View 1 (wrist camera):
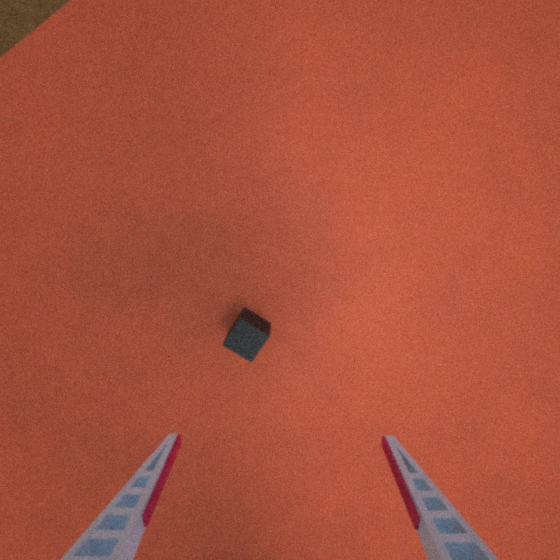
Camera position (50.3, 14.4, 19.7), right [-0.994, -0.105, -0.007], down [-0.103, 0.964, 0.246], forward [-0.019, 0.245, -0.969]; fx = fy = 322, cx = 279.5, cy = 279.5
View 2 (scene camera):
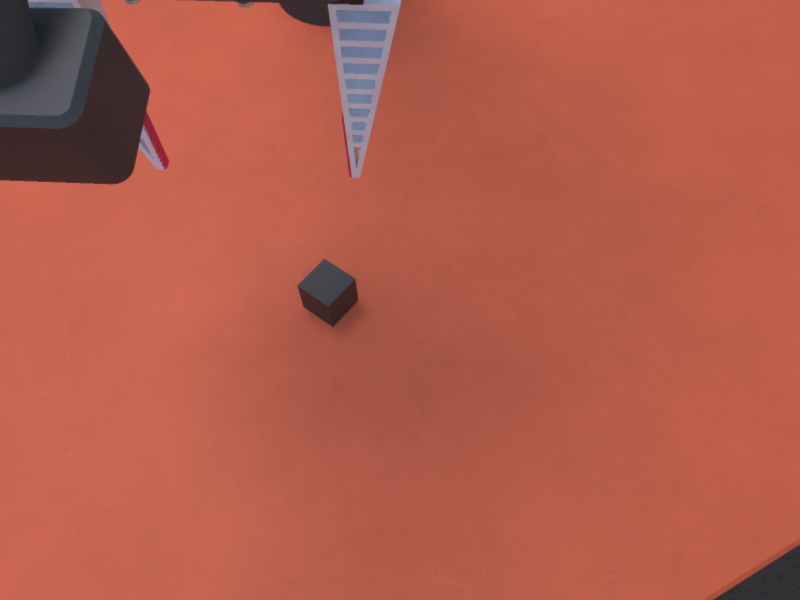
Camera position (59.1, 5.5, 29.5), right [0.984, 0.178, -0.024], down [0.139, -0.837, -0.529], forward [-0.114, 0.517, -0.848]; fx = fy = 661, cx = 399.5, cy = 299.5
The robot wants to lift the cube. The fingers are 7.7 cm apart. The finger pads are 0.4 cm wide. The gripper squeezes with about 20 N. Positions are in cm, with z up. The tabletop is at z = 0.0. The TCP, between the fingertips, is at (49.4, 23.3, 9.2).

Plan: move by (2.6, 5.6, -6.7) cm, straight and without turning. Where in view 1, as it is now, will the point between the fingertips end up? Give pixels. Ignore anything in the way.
(230, 433)

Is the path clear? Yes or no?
Yes

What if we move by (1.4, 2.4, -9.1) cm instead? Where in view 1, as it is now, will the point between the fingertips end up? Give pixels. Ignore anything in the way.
(257, 370)

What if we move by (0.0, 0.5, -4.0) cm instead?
(280, 389)
